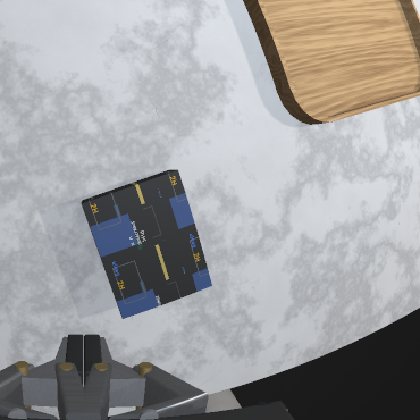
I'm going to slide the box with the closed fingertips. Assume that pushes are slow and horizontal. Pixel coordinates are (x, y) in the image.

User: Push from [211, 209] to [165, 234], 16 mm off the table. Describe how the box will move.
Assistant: It slides along with almost no turn.

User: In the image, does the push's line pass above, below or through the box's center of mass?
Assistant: Through it

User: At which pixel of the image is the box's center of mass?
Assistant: [147, 243]

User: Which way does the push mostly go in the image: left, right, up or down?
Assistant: left
